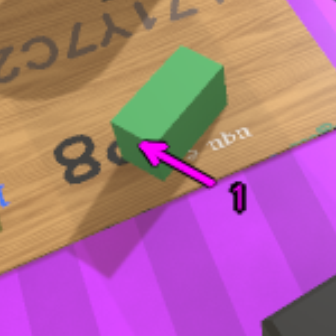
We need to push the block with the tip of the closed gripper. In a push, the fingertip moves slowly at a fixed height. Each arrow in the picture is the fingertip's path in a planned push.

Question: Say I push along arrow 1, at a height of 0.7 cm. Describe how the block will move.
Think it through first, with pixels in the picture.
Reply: The push goes from (211, 183) to (144, 145).
In the picture, it goes mostly left.
The center of mass is at (172, 112). Projected to the push's height, it's at (174, 122).
The push's line passes below the center of mass.
Pushing left, below the center of mass, turns it clockwise.
Answer: It slides, and turns clockwise by about 35° (seen from above).
